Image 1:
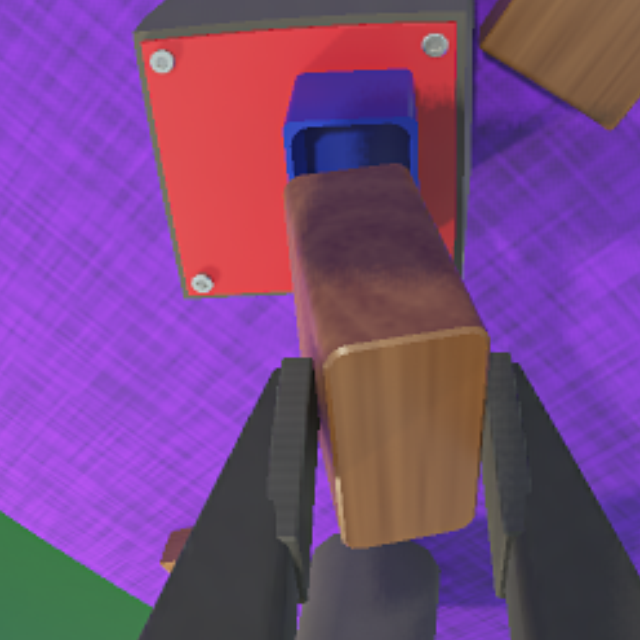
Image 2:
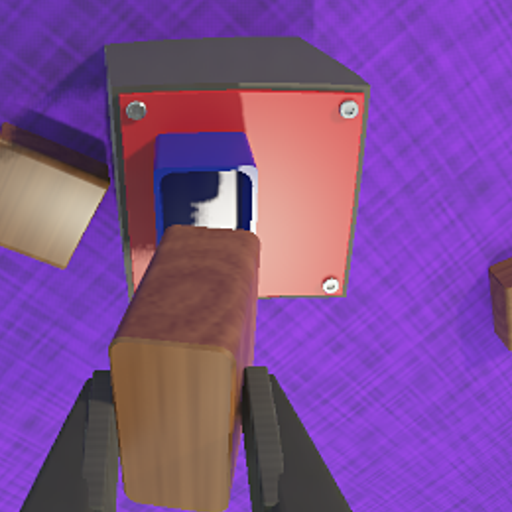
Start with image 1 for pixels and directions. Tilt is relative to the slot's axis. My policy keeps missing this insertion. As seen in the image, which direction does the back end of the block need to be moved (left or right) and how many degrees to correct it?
Left, 12 degrees
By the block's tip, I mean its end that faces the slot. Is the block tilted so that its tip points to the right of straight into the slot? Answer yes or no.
no
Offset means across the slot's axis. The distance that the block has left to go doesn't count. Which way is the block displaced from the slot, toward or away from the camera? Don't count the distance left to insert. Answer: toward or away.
toward
